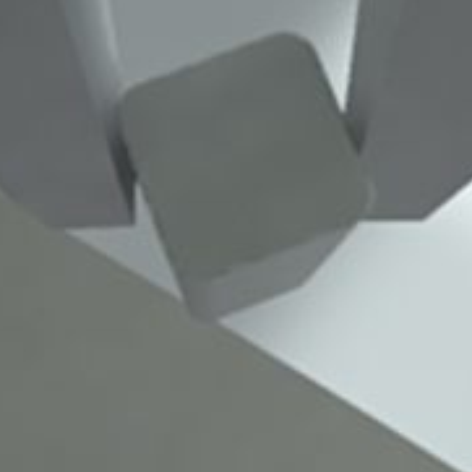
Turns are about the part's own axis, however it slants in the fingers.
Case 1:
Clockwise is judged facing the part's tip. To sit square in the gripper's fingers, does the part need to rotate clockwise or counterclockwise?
Counterclockwise

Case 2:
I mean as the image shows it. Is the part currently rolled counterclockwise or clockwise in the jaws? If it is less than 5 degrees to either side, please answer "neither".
Counterclockwise

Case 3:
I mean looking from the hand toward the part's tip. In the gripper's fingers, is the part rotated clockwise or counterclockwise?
Counterclockwise

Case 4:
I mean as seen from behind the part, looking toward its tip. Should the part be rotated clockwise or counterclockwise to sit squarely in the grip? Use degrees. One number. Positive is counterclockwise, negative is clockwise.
-21
